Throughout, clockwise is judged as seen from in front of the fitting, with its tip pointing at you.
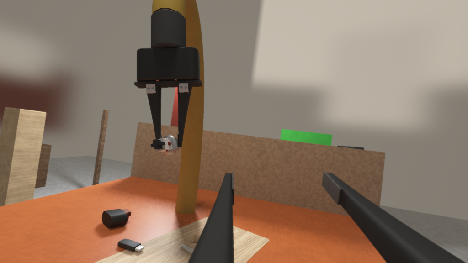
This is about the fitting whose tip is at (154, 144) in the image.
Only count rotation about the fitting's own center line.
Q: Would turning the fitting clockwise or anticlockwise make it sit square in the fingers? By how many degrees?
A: clockwise, 15°
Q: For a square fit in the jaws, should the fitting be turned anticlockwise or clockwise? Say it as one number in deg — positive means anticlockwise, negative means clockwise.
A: -15
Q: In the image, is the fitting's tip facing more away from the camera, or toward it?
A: toward
